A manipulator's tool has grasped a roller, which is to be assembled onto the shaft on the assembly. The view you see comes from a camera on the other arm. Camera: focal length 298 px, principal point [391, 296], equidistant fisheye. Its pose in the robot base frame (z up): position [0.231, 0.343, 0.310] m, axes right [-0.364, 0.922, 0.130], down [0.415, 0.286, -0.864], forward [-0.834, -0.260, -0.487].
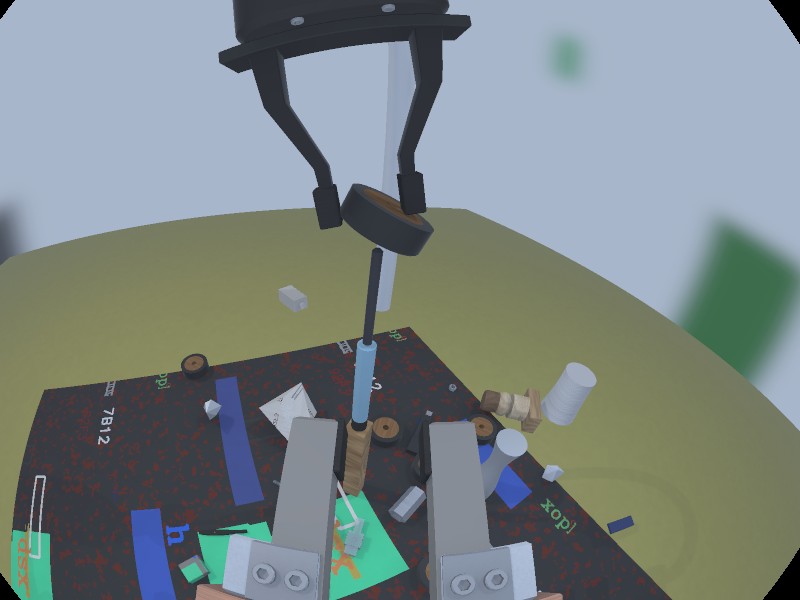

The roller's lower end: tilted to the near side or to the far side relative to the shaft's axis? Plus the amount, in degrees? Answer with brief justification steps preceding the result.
Lower end at [379, 230]
10 mm back along its center line: [390, 212]
If it were straight, that would be at [382, 210]
The difference has a component of 0.0 px to the far side
At about 0.49 px/mm, that's 0.0 / 0.49 = 0.0 mm
Its rear end leans asin(0.0 / 10) = 0° that way
Answer: 0 degrees

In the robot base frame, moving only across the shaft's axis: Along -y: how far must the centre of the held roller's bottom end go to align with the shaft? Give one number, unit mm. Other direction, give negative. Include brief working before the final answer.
Move right ≈ 0.2 mm, along [-0.37, 0.93, 0.00]
Move to the far side ≈ -1.5 mm, along [-0.93, -0.37, 0.00]
y: 0.2 × 0.93 + -1.5 × -0.37 = 0.7 mm
Answer: -0.7

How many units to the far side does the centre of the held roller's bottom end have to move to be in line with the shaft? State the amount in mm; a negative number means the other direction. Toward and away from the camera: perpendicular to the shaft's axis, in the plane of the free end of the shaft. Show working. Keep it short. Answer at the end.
Lower end at [379, 230], shaft at [377, 248]
Gap along the axis ≈ 8.6 mm
Pushed straight on, it lands at [377, 247]
Its miss has a component of 1.1 px to the far side
Scale that way ≈ 0.72 px/mm
Offset = 1.1 / 0.72 = 1.5 mm
Answer: -1.5

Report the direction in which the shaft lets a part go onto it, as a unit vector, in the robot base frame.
[0.00, 0.00, -1.00]

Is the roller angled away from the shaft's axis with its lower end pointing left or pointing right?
left

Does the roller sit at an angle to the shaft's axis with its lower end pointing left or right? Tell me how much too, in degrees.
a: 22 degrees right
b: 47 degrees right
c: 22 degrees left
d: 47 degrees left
c

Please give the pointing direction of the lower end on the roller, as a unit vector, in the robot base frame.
[0.15, -0.35, -0.93]

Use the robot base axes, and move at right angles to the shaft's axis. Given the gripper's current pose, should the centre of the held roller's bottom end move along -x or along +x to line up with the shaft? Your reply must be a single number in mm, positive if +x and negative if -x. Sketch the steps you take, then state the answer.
Move right ≈ 0.2 mm, along [-0.37, 0.93, 0.00]
Move to the far side ≈ -1.5 mm, along [-0.93, -0.37, 0.00]
x: 0.2 × -0.37 + -1.5 × -0.93 = 1.3 mm
Answer: 1.3

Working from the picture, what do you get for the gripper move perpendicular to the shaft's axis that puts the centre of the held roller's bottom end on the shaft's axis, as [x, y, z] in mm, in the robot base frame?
[1.4, 0.7, 0.0]

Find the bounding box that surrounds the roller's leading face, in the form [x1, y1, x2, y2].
[338, 207, 418, 257]

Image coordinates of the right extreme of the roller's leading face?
[418, 251]

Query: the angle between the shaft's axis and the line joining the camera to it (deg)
70
